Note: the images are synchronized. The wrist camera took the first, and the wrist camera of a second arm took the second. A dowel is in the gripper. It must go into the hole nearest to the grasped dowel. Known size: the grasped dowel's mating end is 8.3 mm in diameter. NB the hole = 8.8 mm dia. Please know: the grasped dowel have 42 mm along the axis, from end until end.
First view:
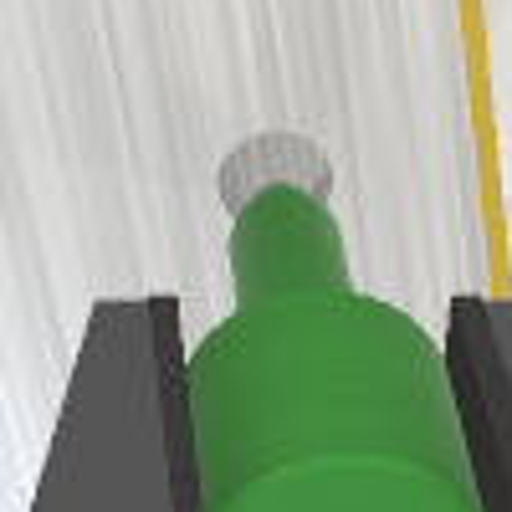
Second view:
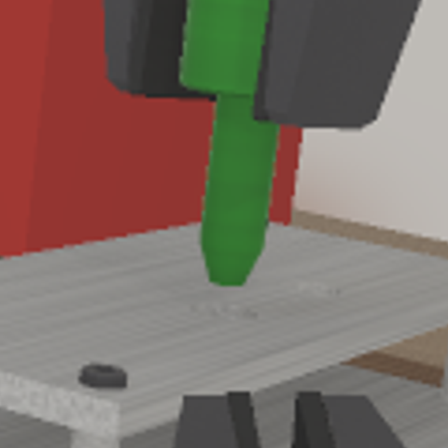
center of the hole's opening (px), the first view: x=274, y=182
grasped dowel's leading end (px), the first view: x=278, y=207
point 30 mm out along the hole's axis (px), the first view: x=318, y=415
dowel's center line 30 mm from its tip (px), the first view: x=320, y=452
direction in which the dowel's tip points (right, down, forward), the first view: [0.01, -0.55, 0.84]
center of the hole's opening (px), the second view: x=223, y=311
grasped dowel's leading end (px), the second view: x=226, y=283
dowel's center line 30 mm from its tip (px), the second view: x=256, y=43
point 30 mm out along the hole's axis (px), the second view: x=255, y=74
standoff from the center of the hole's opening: 3.7 mm
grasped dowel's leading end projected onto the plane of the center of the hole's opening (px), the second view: x=222, y=311
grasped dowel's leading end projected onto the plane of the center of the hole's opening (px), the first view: x=274, y=182

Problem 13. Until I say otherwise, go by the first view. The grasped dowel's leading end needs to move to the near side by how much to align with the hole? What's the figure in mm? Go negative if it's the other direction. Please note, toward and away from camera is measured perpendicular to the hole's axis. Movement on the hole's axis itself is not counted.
0.0
